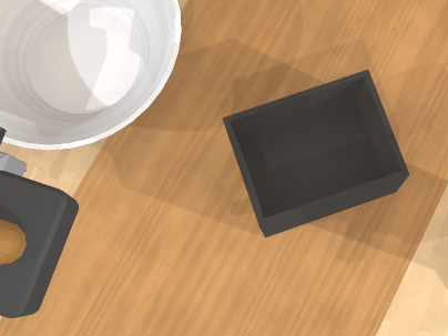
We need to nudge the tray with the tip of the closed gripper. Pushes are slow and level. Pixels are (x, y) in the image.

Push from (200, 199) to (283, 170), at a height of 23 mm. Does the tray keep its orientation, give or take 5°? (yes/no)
yes
